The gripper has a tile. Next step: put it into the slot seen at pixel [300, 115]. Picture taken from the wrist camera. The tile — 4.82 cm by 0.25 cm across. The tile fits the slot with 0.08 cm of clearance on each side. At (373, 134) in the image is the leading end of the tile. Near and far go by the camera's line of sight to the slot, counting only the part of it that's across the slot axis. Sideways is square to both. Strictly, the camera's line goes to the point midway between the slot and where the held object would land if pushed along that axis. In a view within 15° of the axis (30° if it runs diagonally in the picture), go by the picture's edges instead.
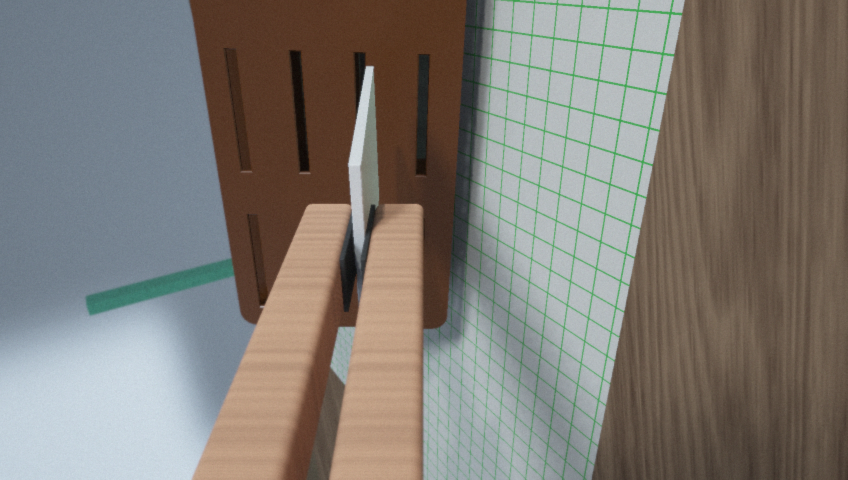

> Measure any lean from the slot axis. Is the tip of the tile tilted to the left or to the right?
The tip is tilted to the left.
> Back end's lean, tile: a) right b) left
a
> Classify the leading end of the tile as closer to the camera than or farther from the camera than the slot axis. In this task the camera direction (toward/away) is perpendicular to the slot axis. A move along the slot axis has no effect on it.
closer
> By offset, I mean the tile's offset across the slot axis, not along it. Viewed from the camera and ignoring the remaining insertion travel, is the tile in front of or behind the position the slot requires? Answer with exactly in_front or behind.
in_front
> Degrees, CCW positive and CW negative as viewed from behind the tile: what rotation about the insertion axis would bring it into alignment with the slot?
-1.6°
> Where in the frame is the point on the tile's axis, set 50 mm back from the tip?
(367, 191)
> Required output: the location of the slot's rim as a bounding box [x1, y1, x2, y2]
[289, 51, 309, 173]
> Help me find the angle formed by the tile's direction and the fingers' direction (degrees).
2.9°
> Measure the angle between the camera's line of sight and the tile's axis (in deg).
18.9°
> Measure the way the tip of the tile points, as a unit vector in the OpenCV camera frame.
[-0.05, -0.50, 0.87]
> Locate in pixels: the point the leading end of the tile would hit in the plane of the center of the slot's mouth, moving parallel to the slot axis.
(378, 113)
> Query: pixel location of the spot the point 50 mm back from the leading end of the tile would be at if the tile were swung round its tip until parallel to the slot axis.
(359, 189)
